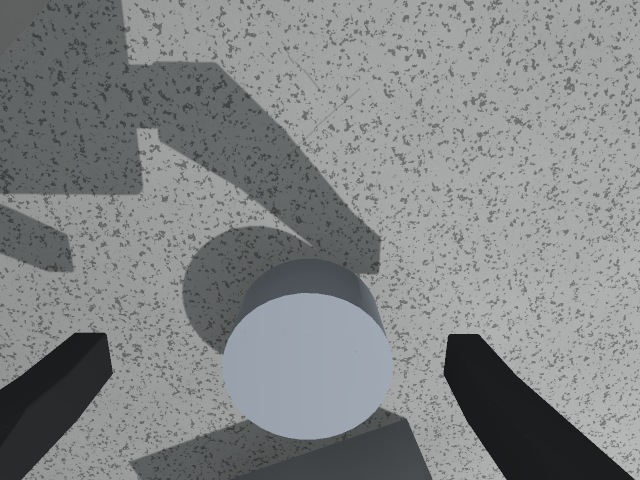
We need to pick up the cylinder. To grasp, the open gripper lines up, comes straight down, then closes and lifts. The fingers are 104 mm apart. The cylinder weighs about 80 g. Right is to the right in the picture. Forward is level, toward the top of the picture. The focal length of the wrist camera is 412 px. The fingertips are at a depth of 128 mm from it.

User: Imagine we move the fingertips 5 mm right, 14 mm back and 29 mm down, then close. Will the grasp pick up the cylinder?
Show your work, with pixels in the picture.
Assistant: Open fingertips: (164, 343) and (432, 344)
Their height above the table: 15 mm
Way in: clear.
The fingers overlap it by 18 mm from their tips.
Width at the pads: 58 mm
Once gripped, the pads press on it head-on.
Weight: about 80 g
Center of mass: (308, 345), 1 mm horizontally from the middle of where it's gripped
The pads can hold that.
Answer: Yes.

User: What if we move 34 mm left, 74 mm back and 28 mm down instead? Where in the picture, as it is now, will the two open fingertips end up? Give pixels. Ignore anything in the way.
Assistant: (87, 469) and (330, 468)

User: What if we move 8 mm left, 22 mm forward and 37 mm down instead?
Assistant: (125, 248) and (399, 250)

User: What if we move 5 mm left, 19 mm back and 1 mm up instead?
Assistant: (103, 407) and (427, 408)

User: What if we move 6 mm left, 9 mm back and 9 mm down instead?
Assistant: (107, 362) and (416, 363)
